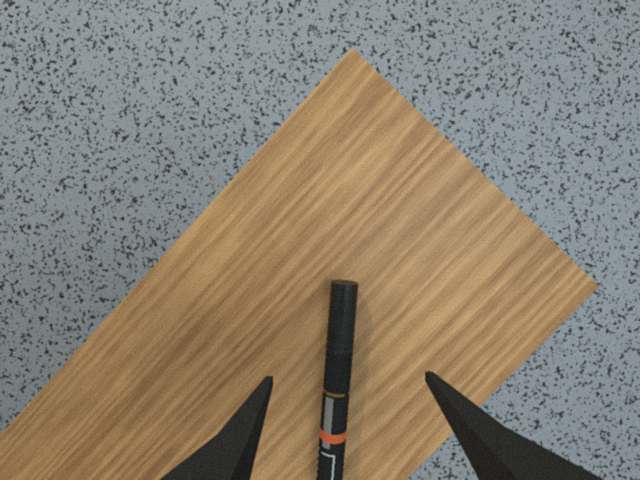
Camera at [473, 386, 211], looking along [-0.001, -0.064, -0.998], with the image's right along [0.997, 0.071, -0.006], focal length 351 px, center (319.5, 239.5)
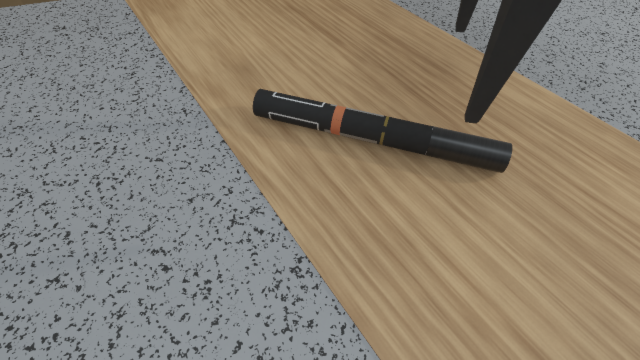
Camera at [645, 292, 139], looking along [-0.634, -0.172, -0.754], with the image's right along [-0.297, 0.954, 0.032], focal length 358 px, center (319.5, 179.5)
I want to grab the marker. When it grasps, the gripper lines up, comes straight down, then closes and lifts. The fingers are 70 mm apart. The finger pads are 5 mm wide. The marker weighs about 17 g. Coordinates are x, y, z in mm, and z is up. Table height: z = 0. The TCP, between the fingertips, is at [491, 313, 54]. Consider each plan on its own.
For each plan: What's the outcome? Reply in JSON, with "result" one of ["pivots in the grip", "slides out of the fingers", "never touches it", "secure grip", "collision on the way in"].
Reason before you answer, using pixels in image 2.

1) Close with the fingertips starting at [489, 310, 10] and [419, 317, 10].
Open fingertips: [430, 138] and [452, 73]
Their height above the table: 10 mm
Way in: a finger hits the marker at [437, 130].
Answer: {"result": "collision on the way in"}

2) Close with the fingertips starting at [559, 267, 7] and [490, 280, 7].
Open fingertips: [315, 222] and [375, 131]
Their height above the table: 7 mm
Way in: a finger hits the marker at [374, 117].
Answer: {"result": "collision on the way in"}

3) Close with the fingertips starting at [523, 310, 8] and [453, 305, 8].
Open fingertips: [421, 186] and [427, 101]
Their height above the table: 8 mm
Way in: clear.
The fingers overlap it by 8 mm from their tips.
Width at the pads: 15 mm
Once gripped, the pads press on it head-on.
Weight: about 17 g
Center of mass: [375, 128], 29 mm horizontally from the middle of where it's gripped
The pads can hold that.
Answer: {"result": "secure grip"}

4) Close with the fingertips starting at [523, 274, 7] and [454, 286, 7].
Open fingertips: [349, 170] and [396, 97]
Their height above the table: 7 mm
Way in: clear.
The fingers overlap it by 9 mm from their tips.
Width at the pads: 16 mm
Once gripped, the pads press on it about 10° from head-on.
Weight: about 17 g
Center of mass: [375, 128], 0 mm horizontally from the middle of where it's gripped
The pads can hold that.
Answer: {"result": "secure grip"}

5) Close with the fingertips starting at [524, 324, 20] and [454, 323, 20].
Open fingertips: [460, 178] and [465, 91]
Their height above the table: 20 mm
Way in: clear.
Between the pads: nothing. They close 4 mm short of it.
Answer: {"result": "never touches it"}

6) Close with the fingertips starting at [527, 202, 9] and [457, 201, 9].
Open fingertips: [215, 138] and [267, 69]
Their height above the table: 9 mm
Way in: clear.
Between the pads: nothing. They close 5 mm to the side of it.
Answer: {"result": "never touches it"}

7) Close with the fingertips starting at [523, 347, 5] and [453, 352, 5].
Open fingertips: [500, 210] and [505, 122]
Their height above the table: 5 mm
Way in: clear.
The fingers overlap it by 12 mm from their tips.
Width at the pads: 16 mm
Once gripped, the pads press on it head-on.
Weight: about 17 g
Center of mass: [375, 128], 69 mm horizontally from the middle of where it's gripped
The pads can hold that.
Answer: {"result": "secure grip"}

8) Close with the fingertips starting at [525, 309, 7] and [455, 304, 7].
Open fingertips: [419, 189] and [425, 103]
Their height above the table: 7 mm
Way in: clear.
The fingers overlap it by 9 mm from their tips.
Width at the pads: 16 mm
Once gripped, the pads press on it head-on.
Weight: about 17 g
Center of mass: [375, 128], 27 mm horizontally from the middle of where it's gripped
The pads can hold that.
Answer: {"result": "secure grip"}
